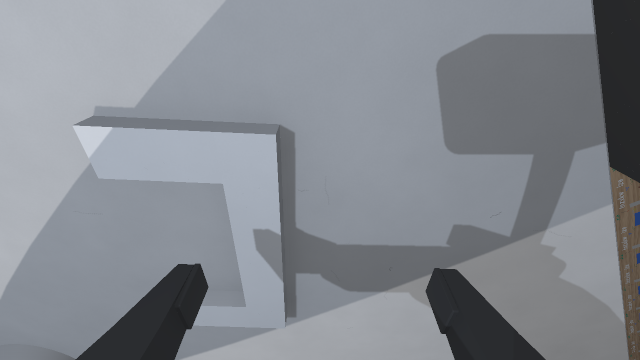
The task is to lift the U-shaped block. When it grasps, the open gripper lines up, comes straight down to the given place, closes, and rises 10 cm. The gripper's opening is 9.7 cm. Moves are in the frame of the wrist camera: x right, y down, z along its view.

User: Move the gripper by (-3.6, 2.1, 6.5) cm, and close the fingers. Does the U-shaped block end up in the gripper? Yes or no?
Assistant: Yes

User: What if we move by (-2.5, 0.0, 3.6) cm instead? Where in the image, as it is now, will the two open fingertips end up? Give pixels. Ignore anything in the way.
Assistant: (190, 252) and (359, 255)

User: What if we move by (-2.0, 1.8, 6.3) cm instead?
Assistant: (217, 268) and (360, 271)

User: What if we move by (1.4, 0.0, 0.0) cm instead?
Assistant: (238, 275) and (462, 279)

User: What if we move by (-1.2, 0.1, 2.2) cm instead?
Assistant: (200, 262) and (387, 265)

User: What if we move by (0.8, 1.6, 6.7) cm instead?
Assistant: (260, 263) and (401, 266)

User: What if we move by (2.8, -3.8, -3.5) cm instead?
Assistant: (247, 191) and (571, 198)

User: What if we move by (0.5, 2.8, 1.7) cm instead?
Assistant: (230, 318) and (424, 322)
